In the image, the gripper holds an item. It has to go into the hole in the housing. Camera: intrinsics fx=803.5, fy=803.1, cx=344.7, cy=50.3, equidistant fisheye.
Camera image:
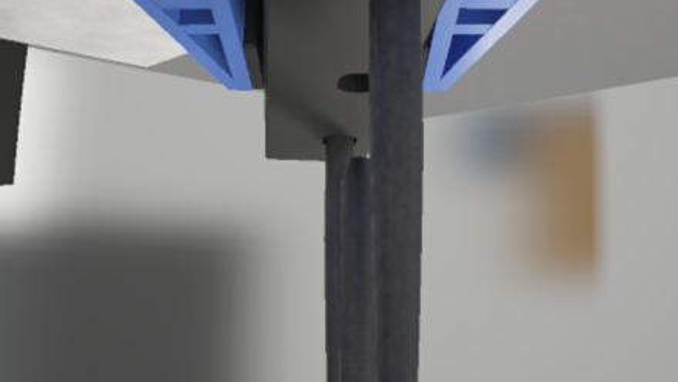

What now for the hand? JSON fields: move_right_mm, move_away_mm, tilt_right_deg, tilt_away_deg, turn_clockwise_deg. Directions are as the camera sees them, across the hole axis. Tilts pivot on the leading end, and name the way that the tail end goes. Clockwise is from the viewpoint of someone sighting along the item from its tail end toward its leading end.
{"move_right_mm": -0.1, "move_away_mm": 0.5, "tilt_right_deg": 0, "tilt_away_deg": 0, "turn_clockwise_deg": 9}
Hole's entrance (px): (359, 83)
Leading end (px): (359, 160)
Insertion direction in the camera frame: [0.01, -0.93, 0.36]
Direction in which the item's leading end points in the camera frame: [0.01, -0.93, 0.36]
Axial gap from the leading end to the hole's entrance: 0.013 m
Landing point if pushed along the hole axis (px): (360, 82)
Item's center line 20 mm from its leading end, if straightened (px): (358, 291)
